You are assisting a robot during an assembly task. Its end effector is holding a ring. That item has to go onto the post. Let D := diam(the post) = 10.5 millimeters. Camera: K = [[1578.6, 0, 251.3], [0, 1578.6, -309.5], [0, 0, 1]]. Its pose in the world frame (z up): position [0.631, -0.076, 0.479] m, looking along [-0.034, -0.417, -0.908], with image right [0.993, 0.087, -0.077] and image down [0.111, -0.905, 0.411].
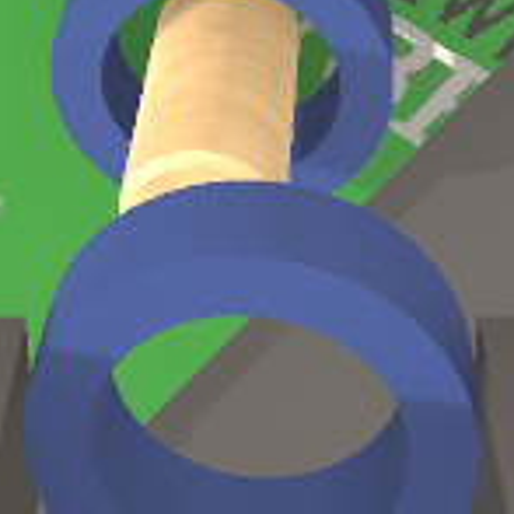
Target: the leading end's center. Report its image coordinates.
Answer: [257, 358]

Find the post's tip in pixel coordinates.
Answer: [199, 224]

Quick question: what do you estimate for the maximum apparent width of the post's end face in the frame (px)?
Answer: 147

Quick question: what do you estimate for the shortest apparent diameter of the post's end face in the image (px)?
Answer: 112

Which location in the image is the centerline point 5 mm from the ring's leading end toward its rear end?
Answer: [250, 425]

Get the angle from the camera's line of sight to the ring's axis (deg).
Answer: 41

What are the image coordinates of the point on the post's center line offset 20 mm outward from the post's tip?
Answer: [158, 505]

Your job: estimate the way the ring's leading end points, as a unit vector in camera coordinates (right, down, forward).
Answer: [0.08, -0.31, 0.95]

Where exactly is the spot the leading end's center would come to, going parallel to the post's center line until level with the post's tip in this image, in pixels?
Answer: [269, 232]

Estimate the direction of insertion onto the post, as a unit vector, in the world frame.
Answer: [0.00, 0.00, -1.00]

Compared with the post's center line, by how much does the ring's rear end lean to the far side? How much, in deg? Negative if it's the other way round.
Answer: -6

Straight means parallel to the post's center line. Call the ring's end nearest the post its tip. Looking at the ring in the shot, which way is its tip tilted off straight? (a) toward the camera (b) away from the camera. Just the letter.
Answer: b

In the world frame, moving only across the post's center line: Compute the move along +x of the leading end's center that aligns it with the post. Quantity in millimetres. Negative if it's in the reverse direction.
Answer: -4.4

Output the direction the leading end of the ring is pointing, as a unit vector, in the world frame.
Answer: [0.01, -0.10, -0.99]

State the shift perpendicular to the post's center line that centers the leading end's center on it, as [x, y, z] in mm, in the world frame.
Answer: [-4.4, 0.0, 0.0]

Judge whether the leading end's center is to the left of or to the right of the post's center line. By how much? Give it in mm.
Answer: 4.4 mm right

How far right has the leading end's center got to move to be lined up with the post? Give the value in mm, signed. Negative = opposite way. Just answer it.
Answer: -4.4
